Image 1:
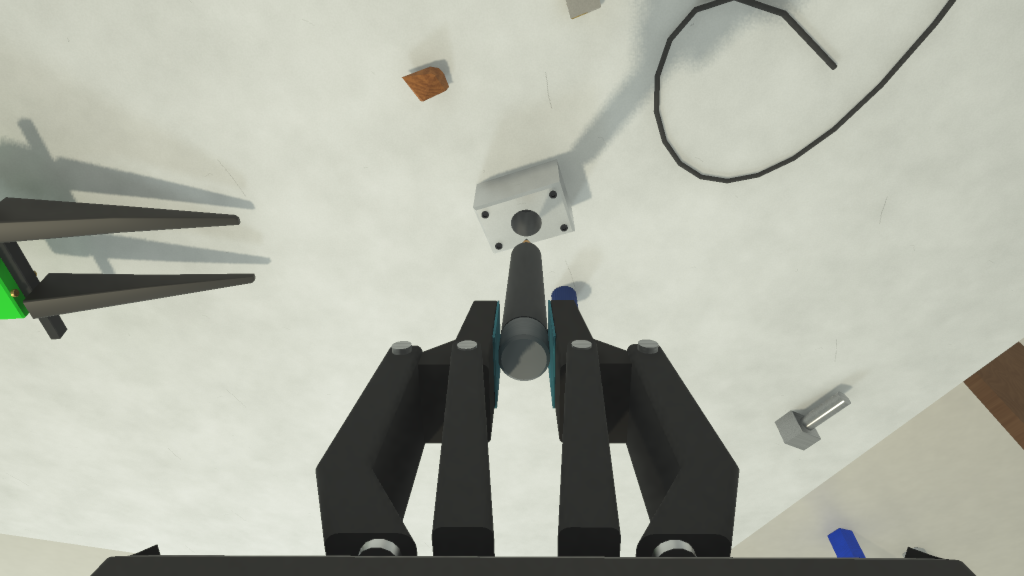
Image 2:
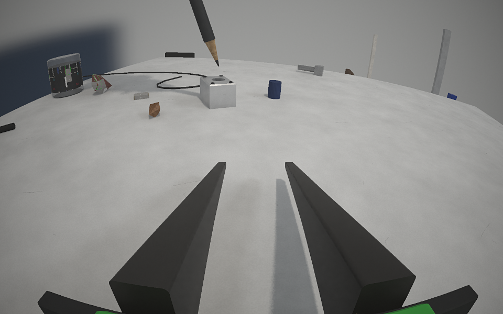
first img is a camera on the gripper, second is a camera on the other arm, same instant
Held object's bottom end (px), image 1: (526, 240)
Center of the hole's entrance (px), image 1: (526, 223)
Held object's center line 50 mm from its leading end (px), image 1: (525, 265)
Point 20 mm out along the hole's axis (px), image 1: (526, 242)
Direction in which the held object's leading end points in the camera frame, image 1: [0.03, -0.33, 0.94]
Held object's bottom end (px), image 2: (218, 66)
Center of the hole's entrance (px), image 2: (218, 79)
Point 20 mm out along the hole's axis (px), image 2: (218, 64)
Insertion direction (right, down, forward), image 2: [-0.05, 0.87, 0.49]
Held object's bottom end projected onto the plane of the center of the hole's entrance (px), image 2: (218, 79)
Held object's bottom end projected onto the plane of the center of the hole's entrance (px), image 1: (526, 223)
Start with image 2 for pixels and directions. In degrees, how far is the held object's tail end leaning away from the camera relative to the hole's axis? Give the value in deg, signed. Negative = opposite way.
0
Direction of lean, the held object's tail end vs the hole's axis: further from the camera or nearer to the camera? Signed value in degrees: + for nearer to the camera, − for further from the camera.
0
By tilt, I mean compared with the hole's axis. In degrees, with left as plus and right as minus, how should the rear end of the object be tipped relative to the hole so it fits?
-20°
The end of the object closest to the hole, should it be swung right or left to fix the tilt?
It should be swung left.
